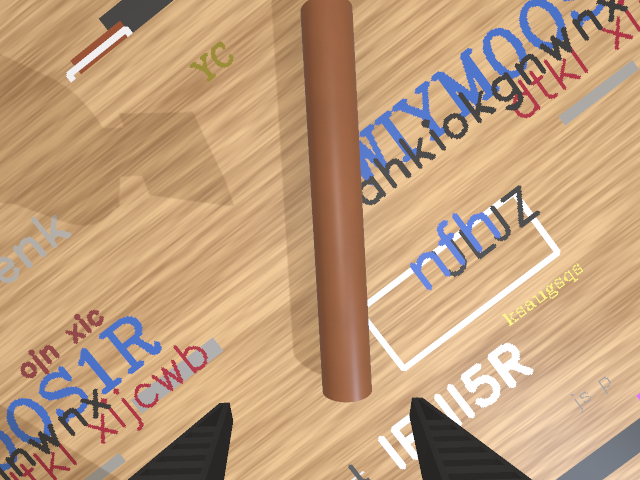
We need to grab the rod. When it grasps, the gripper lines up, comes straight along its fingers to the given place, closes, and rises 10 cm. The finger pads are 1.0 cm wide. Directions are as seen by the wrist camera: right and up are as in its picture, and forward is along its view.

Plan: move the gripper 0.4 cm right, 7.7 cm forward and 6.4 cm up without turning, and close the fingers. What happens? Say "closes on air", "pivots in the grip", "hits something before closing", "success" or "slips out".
success

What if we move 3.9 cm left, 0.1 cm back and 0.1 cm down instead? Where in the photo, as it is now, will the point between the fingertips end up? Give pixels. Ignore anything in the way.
(210, 412)

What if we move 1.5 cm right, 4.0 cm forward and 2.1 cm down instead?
(352, 415)

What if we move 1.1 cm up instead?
(322, 379)

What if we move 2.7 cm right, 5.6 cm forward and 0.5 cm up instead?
(374, 348)

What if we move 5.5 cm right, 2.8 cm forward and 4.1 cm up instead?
(450, 282)

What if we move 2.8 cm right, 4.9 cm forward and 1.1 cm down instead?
(378, 385)

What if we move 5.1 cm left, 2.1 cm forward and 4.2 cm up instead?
(195, 283)
